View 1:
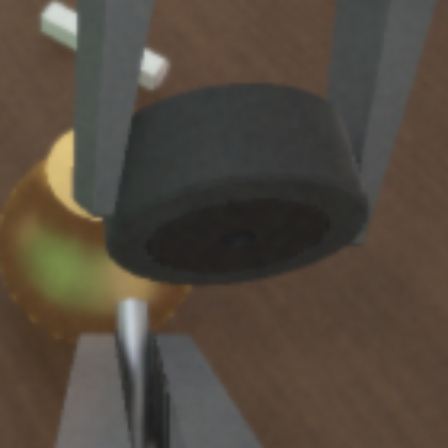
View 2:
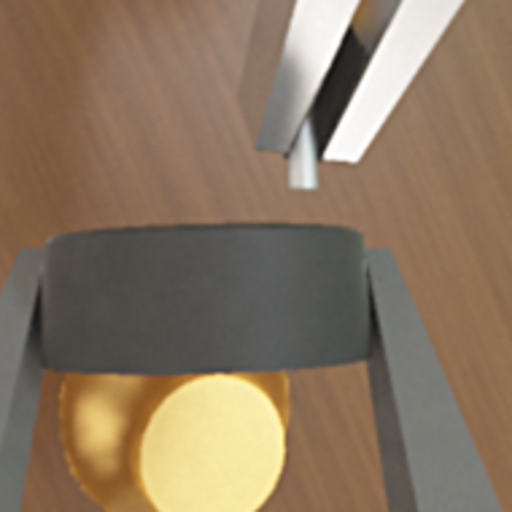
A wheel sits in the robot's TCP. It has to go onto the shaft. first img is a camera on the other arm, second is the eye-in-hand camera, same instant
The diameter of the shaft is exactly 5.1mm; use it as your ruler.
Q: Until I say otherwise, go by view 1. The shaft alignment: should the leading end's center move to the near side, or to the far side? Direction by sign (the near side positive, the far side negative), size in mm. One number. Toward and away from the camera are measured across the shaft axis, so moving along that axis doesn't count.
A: -3
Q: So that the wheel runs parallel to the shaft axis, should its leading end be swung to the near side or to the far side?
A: Far side
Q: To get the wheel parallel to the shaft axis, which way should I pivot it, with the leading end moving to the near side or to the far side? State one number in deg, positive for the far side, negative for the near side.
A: 4.5
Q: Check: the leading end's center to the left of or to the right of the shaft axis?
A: Right
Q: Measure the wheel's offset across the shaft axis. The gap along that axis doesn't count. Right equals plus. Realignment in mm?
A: -18 mm
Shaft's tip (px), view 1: (132, 303)
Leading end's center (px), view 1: (237, 238)
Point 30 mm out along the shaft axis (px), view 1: (124, 137)
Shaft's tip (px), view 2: (301, 190)
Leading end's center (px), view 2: (204, 236)
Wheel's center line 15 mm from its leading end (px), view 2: (206, 346)
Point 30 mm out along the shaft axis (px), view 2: (306, 391)
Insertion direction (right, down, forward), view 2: [0.01, -0.94, 0.33]
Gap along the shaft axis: 9 mm
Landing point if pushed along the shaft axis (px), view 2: (204, 172)
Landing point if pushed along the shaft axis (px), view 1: (243, 295)
